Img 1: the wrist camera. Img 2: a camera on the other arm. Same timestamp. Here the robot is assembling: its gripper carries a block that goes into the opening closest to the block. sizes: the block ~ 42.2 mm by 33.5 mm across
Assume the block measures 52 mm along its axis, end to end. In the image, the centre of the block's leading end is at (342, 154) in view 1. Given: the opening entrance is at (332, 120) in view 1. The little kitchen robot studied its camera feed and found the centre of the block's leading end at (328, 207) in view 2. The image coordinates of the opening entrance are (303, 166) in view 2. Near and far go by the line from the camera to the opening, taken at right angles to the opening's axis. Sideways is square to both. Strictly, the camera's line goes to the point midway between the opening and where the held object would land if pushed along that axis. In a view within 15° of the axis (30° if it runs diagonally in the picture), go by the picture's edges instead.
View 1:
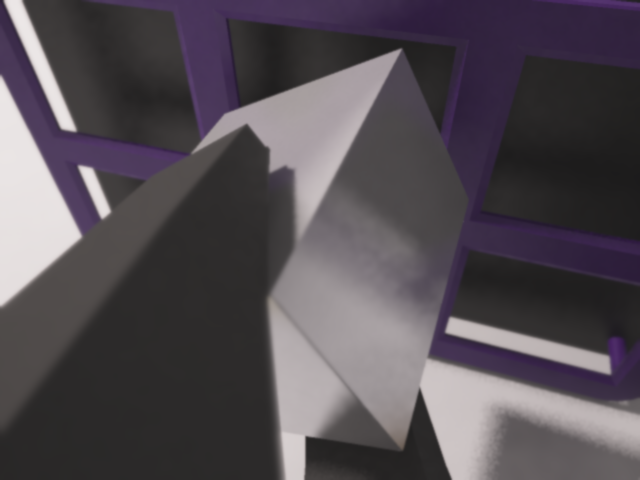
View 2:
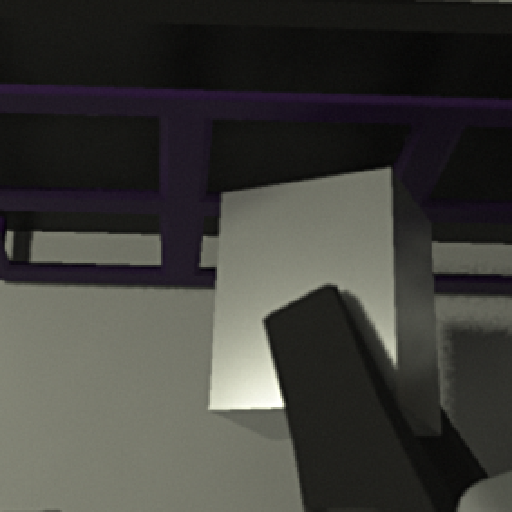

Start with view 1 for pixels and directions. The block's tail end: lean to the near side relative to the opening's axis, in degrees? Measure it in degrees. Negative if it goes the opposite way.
-4.2

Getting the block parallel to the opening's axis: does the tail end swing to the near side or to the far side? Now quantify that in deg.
4.2° to the near side

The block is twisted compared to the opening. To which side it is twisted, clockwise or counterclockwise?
Counterclockwise

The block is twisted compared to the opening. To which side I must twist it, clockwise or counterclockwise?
Clockwise

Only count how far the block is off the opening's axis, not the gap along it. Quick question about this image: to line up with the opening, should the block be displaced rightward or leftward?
It should be displaced leftward.
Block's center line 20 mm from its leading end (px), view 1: (306, 221)
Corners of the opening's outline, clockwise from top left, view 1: (223, 20), (455, 49), (426, 206), (245, 170)
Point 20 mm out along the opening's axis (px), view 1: (302, 173)
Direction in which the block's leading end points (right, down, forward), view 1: [0.36, -0.71, 0.61]
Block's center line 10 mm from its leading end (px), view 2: (327, 245)
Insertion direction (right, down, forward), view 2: [0.01, -0.86, 0.51]
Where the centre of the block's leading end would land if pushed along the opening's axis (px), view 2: (325, 167)
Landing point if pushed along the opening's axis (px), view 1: (357, 125)

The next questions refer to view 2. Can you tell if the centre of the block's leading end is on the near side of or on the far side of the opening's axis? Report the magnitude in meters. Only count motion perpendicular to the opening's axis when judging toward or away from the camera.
0.0013 m to the far side

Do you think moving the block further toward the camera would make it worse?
No

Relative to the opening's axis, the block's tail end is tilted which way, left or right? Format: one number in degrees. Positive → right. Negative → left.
-3.2

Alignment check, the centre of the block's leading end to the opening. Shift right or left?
Left
